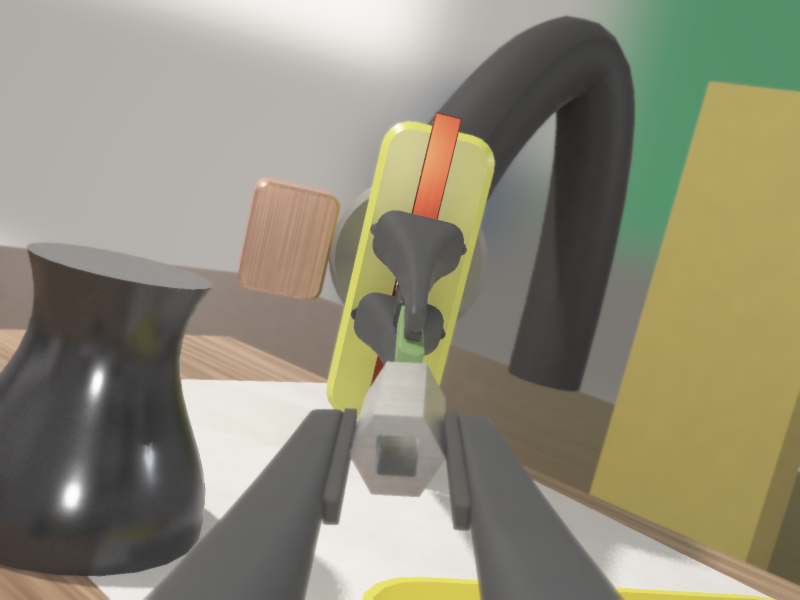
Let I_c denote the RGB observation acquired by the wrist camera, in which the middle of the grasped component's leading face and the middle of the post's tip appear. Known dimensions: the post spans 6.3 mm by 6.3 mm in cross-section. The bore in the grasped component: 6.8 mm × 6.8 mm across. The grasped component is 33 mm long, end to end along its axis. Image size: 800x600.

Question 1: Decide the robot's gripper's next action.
Tilt the grasped component's back end 2° right, pivoting on its leading end. Twist it 11° clockwise, as seen from its back end. Move the grasped component 0.6 mm right and 3.9 mm toward the bottom of the picture. Then push it straight on.
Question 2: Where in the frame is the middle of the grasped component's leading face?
(405, 395)
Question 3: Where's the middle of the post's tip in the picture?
(409, 362)
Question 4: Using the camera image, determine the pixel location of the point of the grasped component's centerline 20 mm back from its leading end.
(400, 429)
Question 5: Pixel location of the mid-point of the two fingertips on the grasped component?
(400, 420)
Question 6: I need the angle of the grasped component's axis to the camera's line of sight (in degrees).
17
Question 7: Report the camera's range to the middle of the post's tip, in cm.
20.8 cm
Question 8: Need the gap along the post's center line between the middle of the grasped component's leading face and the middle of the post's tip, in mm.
38.9
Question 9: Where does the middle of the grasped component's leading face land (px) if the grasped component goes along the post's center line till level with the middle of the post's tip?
(406, 346)
